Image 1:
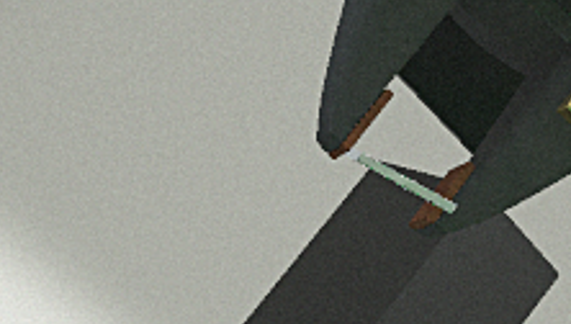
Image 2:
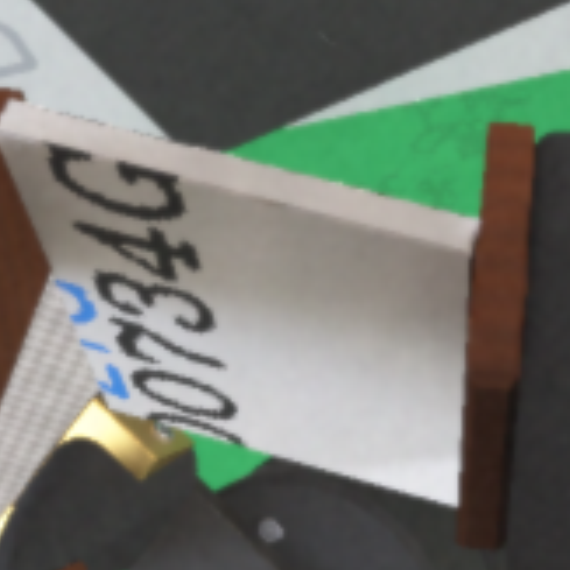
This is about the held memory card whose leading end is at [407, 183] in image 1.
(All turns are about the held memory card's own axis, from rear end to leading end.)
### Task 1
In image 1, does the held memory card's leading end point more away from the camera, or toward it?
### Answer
toward
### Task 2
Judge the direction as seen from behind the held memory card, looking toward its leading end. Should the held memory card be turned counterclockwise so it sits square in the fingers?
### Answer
yes
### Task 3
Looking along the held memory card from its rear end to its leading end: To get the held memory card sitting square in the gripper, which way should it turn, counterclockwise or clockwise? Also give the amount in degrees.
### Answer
12° counterclockwise
